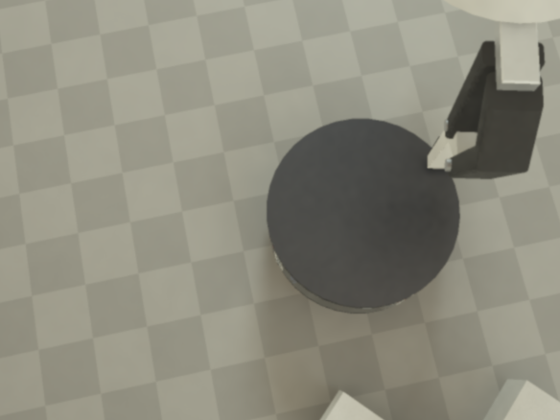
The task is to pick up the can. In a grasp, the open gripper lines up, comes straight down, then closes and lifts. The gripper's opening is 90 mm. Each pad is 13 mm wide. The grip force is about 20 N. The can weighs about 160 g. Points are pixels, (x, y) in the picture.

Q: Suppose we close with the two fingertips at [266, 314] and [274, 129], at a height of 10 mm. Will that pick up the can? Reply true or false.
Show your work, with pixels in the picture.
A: Way in: clear.
The fingers overlap it by 25 mm from their tips.
They meet a corner or a slope.
That's too steep for friction to hold.
Answer: false
